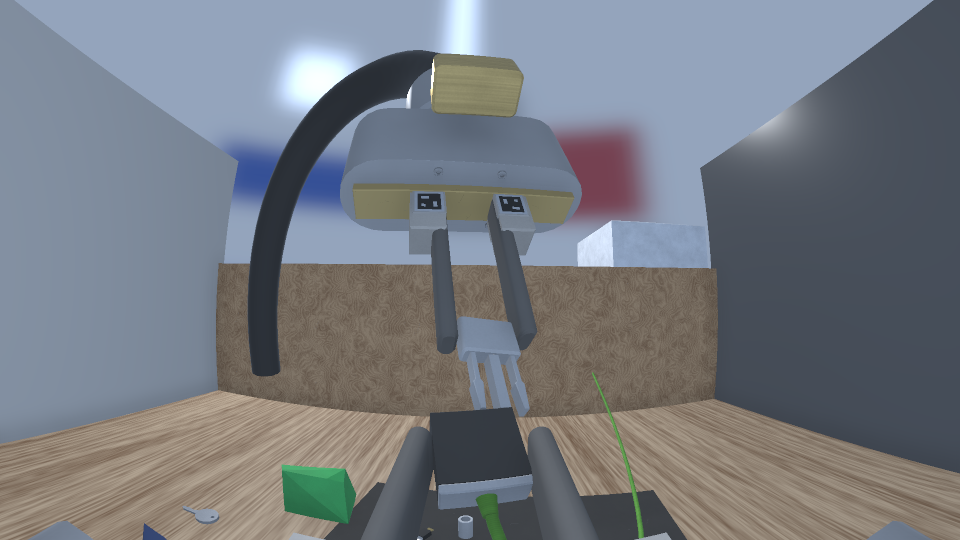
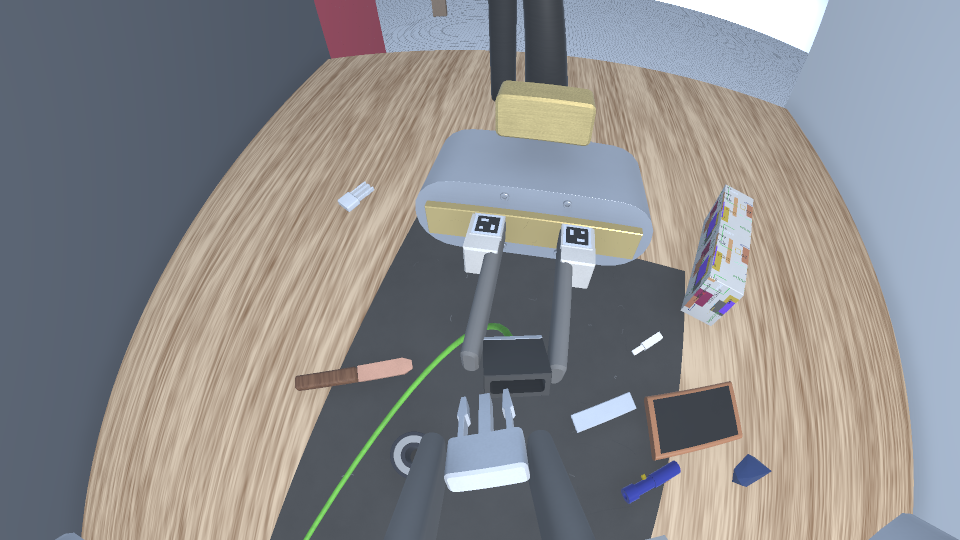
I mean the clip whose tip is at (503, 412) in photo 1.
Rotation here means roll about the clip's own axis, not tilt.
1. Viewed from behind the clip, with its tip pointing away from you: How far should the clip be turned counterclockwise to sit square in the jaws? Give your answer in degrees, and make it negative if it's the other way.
-12
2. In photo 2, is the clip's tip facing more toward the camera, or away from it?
Away
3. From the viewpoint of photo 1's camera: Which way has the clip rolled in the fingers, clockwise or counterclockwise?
Clockwise
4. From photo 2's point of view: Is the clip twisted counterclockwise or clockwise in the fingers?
Counterclockwise
